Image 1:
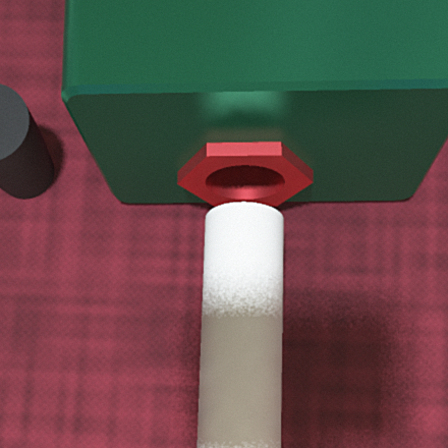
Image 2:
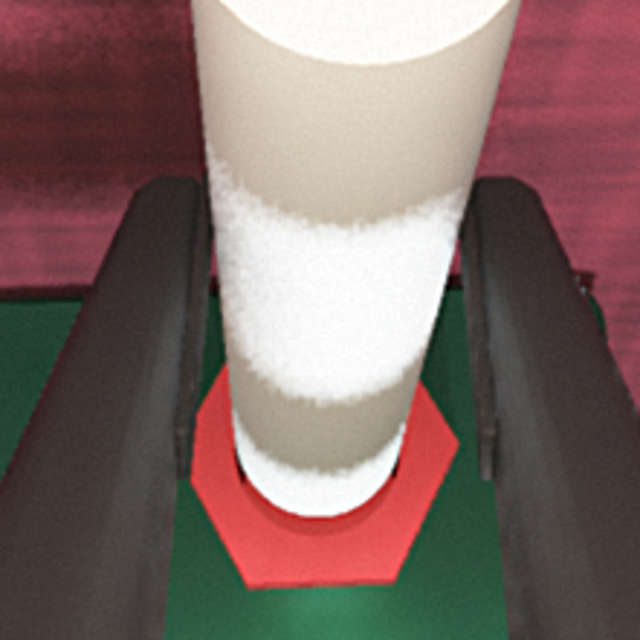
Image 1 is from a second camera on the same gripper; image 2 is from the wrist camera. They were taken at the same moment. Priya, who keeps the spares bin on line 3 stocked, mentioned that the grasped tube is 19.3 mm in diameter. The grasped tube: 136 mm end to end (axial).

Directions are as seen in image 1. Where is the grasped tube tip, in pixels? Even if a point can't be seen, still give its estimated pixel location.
(244, 220)
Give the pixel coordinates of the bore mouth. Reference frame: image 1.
(245, 183)
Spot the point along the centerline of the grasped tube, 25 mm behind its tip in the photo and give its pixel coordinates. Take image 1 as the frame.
(242, 318)
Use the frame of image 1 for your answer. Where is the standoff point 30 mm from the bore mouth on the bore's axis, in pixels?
(245, 301)
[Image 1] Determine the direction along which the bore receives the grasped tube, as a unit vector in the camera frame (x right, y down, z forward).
[0.00, -0.99, 0.13]
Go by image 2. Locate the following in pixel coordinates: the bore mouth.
(317, 447)
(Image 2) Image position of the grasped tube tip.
(318, 424)
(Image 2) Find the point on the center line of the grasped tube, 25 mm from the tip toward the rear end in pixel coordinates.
(322, 374)
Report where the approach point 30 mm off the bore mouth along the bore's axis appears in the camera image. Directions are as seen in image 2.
(315, 373)
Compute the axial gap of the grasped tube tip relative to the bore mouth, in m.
0.0095
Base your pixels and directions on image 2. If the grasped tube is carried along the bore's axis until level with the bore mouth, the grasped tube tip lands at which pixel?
(318, 446)
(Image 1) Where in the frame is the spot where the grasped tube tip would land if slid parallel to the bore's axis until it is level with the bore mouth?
(244, 183)
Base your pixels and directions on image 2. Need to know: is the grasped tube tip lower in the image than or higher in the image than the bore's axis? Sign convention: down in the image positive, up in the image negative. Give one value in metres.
-0.0001
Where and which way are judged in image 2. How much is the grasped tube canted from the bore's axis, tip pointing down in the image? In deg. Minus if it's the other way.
-3
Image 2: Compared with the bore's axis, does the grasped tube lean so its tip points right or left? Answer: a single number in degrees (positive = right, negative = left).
-1
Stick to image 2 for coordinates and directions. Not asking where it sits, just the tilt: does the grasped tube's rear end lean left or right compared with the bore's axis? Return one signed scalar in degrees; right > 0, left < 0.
+1
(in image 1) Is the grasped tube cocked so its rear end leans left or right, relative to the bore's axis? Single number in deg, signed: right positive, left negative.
-1
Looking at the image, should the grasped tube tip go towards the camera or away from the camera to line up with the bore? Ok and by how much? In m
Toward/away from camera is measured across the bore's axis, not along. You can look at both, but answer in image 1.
0.0001 m towards
